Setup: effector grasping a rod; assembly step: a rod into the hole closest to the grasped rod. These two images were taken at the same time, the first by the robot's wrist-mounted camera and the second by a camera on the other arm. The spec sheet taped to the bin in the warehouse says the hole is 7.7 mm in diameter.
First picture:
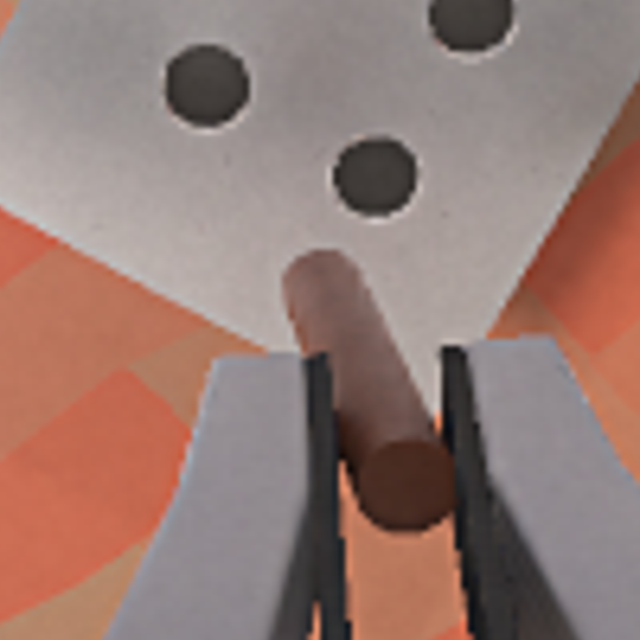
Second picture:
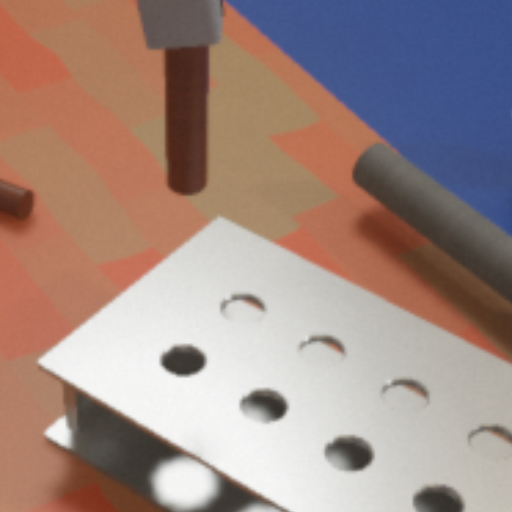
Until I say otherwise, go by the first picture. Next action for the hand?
Swing the rod's rear end 5° left, pivoting on its tip. Move the rod 5.5 mm right and 0.7 mm up in the image. Then push it straight in.
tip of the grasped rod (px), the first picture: (322, 288)
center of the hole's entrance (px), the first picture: (376, 178)
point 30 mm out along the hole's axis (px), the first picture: (392, 268)
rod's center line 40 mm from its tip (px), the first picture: (397, 463)
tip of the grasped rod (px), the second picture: (186, 181)
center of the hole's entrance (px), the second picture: (183, 360)
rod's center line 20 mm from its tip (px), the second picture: (186, 75)
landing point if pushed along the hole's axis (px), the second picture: (184, 338)
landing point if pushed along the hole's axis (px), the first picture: (314, 185)
